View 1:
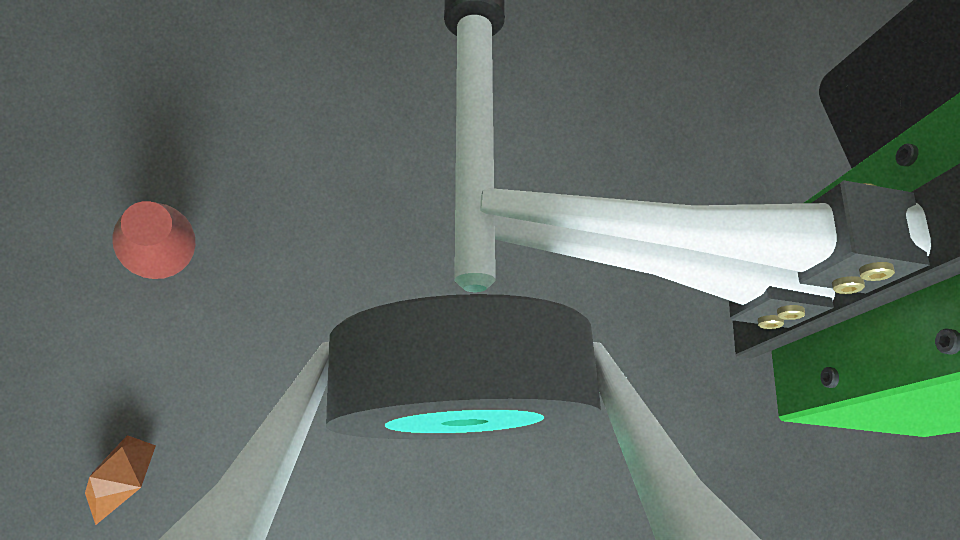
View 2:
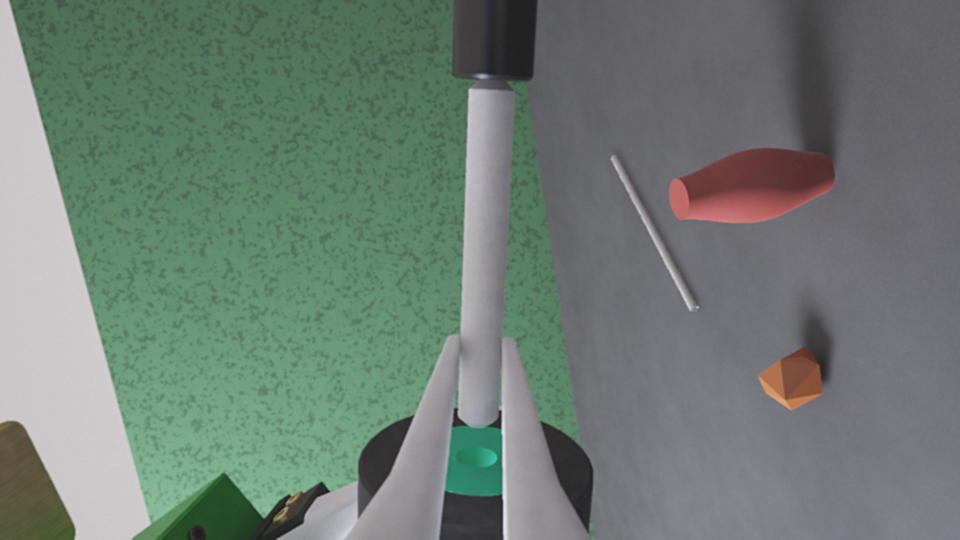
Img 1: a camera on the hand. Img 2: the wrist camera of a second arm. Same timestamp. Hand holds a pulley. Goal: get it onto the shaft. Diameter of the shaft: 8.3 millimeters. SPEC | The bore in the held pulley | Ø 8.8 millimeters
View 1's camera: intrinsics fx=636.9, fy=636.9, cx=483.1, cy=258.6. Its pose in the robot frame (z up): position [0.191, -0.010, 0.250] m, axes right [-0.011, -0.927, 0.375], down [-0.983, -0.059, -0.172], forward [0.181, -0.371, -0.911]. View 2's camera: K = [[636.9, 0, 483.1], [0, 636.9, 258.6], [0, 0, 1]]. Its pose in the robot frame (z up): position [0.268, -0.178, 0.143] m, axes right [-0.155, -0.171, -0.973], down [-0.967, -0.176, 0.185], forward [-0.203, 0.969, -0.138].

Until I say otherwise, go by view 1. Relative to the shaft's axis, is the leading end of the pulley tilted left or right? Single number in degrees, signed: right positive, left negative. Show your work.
Leading end at [461, 334]
10 mm back along its center line: [463, 385]
If it were straight, that would be at [461, 385]
The difference has a component of 2.4 px right
At about 5.3 px/mm, that's 2.4 / 5.3 = 0.5 mm
Its rear end leans asin(0.5 / 10) = 3° that way, so its leading end points left
Final answer: -3

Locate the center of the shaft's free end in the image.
[475, 288]

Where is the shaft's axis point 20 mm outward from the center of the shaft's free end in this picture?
[475, 388]

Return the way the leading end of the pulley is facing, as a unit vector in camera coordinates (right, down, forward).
[-0.05, -0.93, 0.37]

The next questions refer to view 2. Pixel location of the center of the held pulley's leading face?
[476, 456]

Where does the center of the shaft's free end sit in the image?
[477, 422]

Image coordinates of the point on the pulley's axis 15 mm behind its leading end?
[473, 519]

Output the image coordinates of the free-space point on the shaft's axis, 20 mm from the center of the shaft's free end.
[474, 506]

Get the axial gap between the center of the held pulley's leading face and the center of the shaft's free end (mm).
9.6 mm

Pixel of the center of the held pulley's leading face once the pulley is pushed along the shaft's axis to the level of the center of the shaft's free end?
[478, 416]

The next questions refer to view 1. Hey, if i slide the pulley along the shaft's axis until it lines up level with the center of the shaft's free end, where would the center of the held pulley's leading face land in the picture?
[461, 287]

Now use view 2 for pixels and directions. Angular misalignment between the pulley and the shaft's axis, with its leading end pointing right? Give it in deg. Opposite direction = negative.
0
